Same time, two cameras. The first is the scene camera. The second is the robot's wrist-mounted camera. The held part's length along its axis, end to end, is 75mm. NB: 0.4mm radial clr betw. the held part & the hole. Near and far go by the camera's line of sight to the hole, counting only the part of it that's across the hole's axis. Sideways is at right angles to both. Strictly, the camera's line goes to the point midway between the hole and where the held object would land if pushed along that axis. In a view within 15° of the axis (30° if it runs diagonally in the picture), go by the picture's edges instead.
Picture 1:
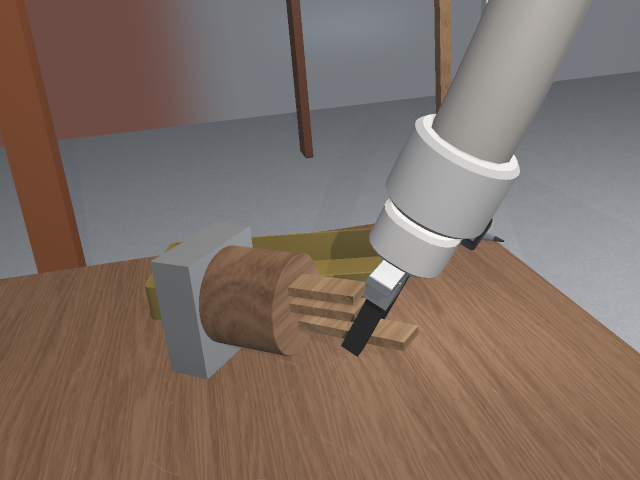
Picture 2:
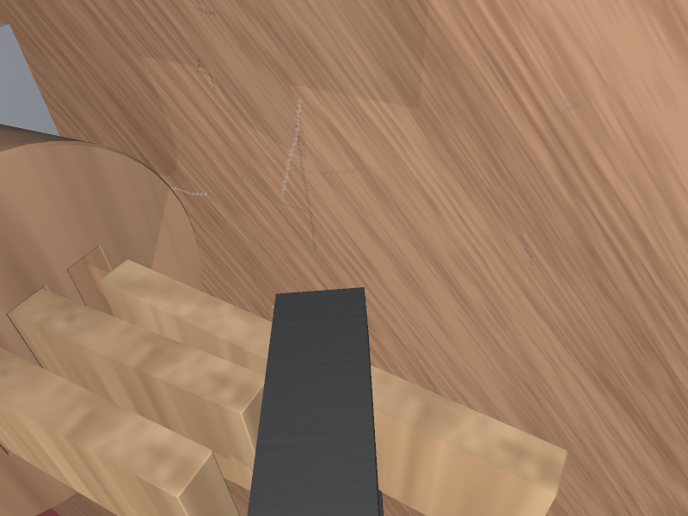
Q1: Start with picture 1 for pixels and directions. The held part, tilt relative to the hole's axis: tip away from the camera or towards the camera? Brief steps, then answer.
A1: Tip at (307, 317)
50 mm back along its center line: (374, 330)
If it were straight, that would be at (377, 329)
The difference has a component of 2.5 px towards the camera
At about 0.54 px/mm, that's 2.5 / 0.54 = 4.6 mm
Its rear end leans asin(4.6 / 50) = 5° that way, so its tip points away from the camera
Answer: away
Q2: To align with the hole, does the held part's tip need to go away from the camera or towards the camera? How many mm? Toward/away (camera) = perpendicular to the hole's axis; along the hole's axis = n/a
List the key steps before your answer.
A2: Picture 1: tip at (307, 317), hole at (299, 316)
Picture 2: tip at (130, 312), hole at (107, 303)
Let g be the gap along the axis, d the offset away from picture 1's camera, and s the offset downward in picture 1
s ≈ 0.1 mm
In picture 1 it looks 5.2 mm out along the axis: 0.89 g + 0.45 d = 5.2
In picture 2 it looks 0.0 mm across the axis (down is positive): -0.9 d - 0.43 s = 0.0
Solving: g = 5.9 mm, d = 0.0 mm
Answer: 0.0 mm
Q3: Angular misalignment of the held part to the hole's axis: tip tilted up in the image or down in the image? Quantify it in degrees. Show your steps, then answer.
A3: Tip at (307, 317)
50 mm back along its center line: (374, 330)
If it were straight, that would be at (377, 329)
The difference has a component of 2.3 px down in the image
At about 1.6 px/mm, that's 2.3 / 1.6 = 1.4 mm
Its rear end leans asin(1.4 / 50) = 2° that way, so its tip points up in the image
Answer: up, 2°
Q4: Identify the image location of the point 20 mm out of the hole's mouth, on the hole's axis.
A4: (326, 320)
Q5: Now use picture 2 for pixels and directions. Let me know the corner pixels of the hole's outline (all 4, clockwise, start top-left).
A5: (68, 269), (99, 246), (139, 332), (114, 356)
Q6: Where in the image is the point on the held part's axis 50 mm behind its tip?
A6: (372, 429)
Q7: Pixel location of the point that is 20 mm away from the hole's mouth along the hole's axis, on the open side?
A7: (187, 334)
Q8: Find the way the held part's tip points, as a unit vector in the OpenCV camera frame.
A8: [-0.87, -0.32, 0.37]
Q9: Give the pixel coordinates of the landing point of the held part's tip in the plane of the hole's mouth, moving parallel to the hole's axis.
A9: (107, 303)
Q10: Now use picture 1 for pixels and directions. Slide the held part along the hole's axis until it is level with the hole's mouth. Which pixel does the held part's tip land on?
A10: (299, 316)
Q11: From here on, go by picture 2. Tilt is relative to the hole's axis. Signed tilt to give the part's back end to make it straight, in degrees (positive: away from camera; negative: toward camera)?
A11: -4°
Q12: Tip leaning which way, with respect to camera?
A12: Toward the camera.
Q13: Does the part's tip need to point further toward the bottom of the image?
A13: Yes
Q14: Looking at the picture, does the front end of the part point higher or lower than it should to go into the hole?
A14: higher
